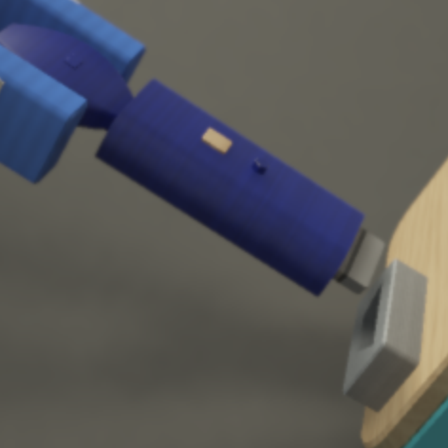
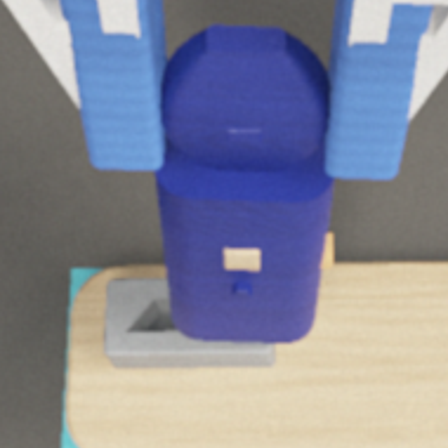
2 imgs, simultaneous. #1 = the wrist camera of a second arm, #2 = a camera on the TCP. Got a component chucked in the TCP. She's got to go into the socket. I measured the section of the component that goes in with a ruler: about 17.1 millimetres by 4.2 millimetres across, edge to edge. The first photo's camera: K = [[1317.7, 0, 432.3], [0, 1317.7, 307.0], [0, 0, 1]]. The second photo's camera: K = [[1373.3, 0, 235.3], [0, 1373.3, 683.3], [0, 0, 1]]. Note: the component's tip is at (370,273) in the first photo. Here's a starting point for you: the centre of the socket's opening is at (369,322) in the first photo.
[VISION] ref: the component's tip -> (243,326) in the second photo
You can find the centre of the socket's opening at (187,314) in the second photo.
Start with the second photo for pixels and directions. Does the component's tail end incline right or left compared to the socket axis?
right
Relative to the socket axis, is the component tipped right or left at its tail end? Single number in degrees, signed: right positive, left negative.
7
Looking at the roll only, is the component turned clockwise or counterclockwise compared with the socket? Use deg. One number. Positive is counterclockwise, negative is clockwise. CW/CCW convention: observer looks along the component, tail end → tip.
0
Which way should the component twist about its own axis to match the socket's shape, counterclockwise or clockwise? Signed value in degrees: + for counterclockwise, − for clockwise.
0
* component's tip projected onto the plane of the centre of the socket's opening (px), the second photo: (245,332)
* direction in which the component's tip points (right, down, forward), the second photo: [0.00, 0.15, 0.99]
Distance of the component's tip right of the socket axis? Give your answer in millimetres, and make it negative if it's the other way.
8
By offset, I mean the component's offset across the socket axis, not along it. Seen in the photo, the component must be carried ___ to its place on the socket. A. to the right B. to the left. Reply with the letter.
B
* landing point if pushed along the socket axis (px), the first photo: (383,281)
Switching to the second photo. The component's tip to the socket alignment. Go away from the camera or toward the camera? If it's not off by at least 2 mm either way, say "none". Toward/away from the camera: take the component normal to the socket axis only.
away
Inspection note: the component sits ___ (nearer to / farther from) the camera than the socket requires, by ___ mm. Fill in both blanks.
Nearer to, 6 mm
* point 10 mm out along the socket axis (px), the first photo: (319,293)
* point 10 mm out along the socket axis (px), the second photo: (177,289)
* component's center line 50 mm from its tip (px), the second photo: (244,157)
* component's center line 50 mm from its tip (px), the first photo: (122,114)
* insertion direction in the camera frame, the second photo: [0.12, 0.12, 0.98]
